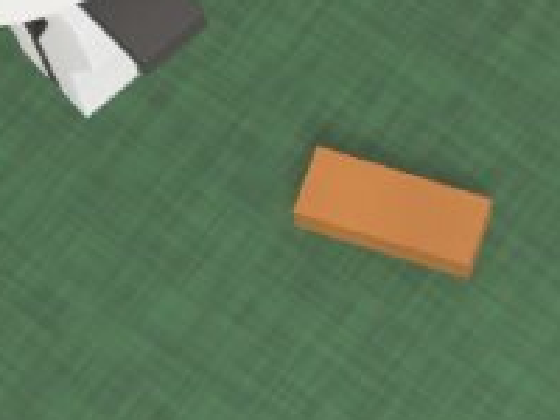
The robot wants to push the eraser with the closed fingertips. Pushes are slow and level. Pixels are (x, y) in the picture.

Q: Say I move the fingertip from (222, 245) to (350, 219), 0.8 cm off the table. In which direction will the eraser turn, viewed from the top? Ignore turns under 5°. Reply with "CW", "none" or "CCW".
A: CW
